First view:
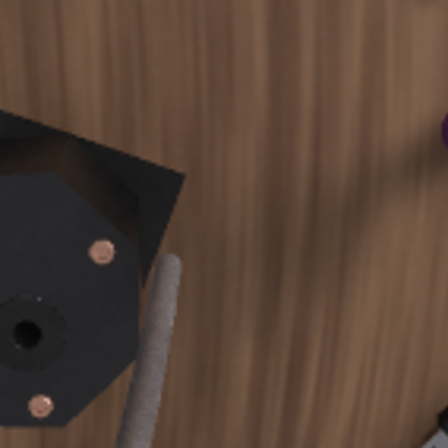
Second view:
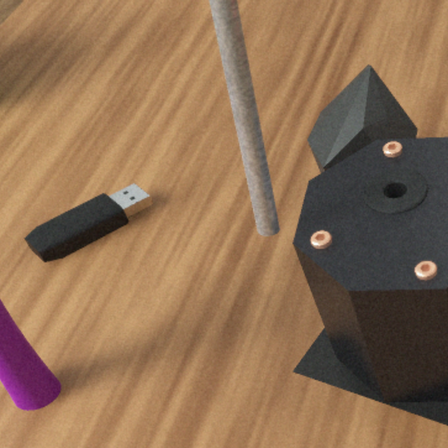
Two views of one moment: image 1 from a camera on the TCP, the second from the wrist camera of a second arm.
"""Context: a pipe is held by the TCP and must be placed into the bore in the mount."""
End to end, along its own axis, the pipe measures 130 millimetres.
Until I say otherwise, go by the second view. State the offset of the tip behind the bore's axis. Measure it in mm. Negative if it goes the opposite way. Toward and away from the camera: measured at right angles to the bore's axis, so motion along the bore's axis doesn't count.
-3.4
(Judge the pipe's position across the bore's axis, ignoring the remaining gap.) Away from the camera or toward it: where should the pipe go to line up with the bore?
Away from it
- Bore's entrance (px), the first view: (26,335)
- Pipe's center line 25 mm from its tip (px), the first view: (159,318)
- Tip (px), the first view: (168,265)
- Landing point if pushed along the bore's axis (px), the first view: (168,264)
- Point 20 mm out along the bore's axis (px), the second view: (382,133)
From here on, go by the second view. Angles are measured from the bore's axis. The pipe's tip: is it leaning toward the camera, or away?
toward
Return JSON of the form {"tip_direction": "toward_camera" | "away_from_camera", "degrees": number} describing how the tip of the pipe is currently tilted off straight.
{"tip_direction": "toward_camera", "degrees": 7}
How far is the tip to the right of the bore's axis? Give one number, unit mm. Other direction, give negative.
-38.1
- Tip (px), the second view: (268,229)
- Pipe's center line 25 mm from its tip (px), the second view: (253,151)
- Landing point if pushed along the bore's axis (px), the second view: (269,231)
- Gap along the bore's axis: 0.7 mm
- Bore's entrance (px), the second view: (395,189)
